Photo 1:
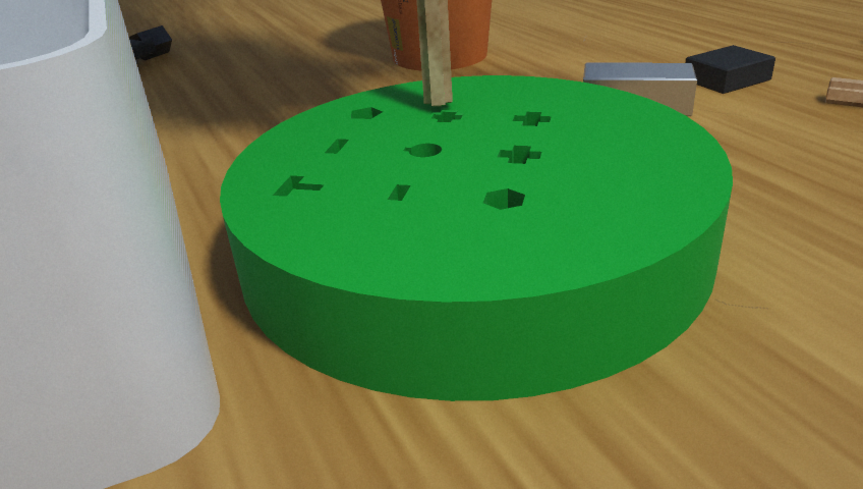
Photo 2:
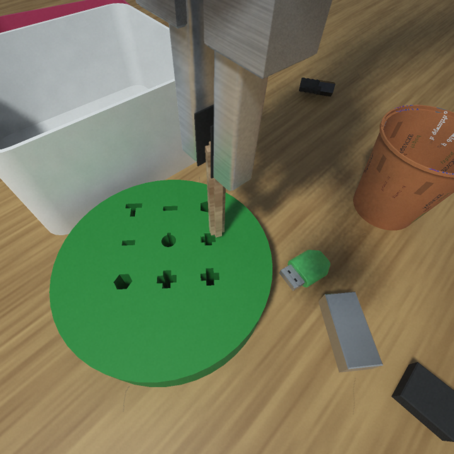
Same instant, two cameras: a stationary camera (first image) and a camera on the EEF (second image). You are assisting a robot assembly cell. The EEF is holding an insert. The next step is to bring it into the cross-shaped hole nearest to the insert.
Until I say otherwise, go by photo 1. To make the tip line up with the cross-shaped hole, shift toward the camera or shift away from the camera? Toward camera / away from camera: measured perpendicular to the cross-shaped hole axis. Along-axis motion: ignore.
toward
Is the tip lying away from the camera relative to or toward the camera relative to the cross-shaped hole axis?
away
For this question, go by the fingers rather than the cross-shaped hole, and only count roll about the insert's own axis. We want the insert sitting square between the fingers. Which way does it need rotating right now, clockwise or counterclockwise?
It needs rotating counterclockwise, by 23°.
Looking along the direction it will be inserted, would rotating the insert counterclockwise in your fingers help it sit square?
Yes
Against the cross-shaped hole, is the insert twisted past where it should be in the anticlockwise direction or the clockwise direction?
anticlockwise
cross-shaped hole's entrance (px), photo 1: (446, 115)
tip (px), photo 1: (438, 101)
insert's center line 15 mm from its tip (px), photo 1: (435, 51)
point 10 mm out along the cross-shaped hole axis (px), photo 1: (444, 82)
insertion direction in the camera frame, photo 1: [0.07, 0.85, 0.53]
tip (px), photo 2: (216, 231)
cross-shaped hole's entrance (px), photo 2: (208, 238)
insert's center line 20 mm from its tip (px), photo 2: (216, 211)
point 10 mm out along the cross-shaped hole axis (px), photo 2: (207, 229)
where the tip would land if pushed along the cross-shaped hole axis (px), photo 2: (216, 233)
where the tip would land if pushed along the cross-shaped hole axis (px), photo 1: (438, 108)
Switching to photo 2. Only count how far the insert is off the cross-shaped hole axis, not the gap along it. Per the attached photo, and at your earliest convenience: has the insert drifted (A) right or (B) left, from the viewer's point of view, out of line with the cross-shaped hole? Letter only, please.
A
